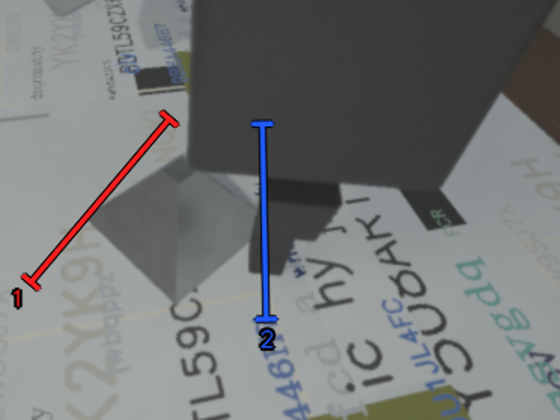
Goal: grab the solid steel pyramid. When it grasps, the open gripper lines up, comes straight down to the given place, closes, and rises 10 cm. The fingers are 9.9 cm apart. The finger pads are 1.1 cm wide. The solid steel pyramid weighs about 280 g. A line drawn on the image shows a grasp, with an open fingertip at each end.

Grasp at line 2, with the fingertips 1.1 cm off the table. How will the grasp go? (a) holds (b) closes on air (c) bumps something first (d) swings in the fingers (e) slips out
b
